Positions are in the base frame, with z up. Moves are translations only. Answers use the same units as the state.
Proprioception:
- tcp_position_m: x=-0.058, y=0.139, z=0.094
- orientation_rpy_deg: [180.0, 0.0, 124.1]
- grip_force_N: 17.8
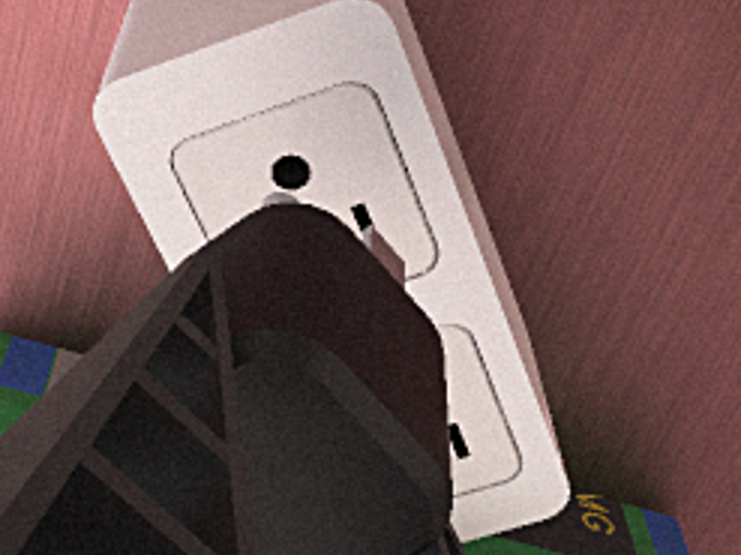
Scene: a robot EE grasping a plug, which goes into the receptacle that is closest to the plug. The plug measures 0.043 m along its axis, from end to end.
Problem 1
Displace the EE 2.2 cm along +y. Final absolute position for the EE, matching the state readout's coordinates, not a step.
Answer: x=-0.058, y=0.161, z=0.094
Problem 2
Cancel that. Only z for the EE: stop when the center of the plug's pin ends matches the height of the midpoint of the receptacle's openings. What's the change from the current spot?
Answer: x=0.000, y=0.000, z=-0.018
